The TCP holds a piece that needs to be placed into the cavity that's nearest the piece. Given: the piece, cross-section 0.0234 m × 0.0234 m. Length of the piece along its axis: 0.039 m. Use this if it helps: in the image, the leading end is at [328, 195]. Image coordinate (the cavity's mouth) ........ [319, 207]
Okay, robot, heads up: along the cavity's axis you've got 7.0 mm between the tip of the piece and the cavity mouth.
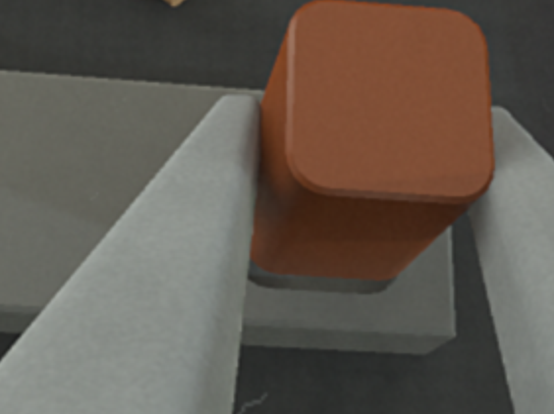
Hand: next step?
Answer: It's lined up and straight, so slide it straight in.
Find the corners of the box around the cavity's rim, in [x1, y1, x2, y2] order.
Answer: [234, 123, 402, 296]
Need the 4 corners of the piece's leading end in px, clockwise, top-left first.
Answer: [253, 115], [402, 127], [406, 278], [247, 268]
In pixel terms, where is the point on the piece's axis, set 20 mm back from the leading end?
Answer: [356, 150]
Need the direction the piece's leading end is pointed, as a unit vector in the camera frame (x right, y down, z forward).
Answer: [-0.14, 0.45, 0.88]
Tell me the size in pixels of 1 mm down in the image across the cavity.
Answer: 6.7
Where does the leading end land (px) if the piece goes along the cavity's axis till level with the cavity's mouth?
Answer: [319, 208]
